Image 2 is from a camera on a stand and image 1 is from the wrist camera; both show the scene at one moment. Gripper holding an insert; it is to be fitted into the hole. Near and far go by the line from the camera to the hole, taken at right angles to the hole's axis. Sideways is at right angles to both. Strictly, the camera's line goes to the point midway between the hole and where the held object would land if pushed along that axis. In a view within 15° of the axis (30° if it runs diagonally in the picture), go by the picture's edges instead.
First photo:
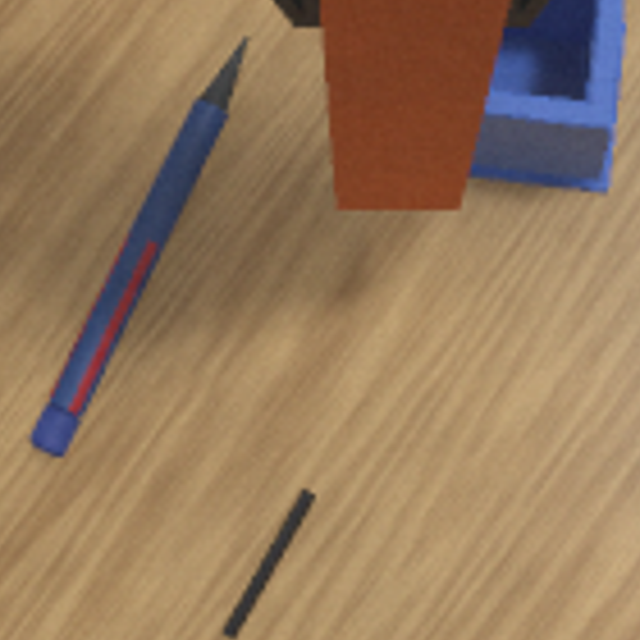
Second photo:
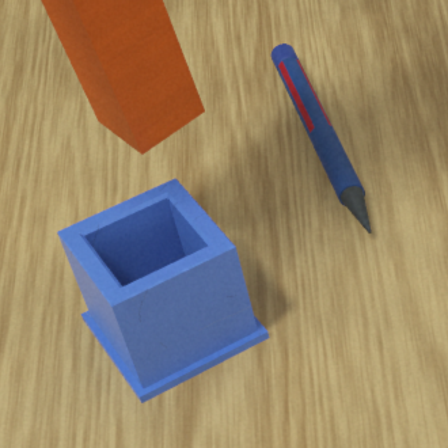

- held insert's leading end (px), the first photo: (398, 151)
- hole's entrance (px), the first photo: (529, 32)
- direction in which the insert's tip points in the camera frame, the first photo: [-0.03, 0.39, 0.92]
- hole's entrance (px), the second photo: (144, 238)
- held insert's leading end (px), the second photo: (151, 116)
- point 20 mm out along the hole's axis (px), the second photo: (124, 178)
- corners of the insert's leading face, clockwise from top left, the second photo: (98, 121), (160, 80), (205, 111), (142, 154)
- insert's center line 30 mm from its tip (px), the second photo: (112, 25)
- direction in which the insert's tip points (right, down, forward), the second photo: [0.13, 0.59, 0.79]
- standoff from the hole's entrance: 11 mm
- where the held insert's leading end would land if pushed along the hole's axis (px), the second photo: (161, 150)
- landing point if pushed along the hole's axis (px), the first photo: (403, 171)

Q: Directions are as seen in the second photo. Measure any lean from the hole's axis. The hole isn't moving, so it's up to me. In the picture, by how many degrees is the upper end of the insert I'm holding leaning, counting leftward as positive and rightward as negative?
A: 5.3°

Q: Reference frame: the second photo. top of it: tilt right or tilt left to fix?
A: right

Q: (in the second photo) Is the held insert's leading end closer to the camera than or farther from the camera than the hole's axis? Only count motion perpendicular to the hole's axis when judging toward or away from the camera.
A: farther

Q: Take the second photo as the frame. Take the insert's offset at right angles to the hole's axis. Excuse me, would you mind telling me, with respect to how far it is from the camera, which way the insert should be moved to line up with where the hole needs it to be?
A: Nearer the camera

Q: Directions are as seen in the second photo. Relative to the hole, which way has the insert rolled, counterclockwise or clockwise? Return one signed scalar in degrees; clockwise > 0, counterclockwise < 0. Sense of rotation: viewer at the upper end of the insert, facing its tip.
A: -8.9

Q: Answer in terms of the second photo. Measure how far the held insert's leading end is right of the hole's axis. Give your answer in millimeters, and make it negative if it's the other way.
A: +11

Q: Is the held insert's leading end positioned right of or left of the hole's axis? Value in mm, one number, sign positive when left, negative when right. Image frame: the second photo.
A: -11

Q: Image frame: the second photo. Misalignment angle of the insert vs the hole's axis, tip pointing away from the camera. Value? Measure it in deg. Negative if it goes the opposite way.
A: +2.3

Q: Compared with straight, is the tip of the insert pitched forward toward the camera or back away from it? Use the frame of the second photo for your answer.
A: The tip is pitched back away from the camera.

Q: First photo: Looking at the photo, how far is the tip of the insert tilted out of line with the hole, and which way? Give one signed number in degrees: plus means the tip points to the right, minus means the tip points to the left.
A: -5.8°

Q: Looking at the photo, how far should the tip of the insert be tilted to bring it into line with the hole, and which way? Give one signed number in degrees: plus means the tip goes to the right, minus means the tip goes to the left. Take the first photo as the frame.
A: 5.8°
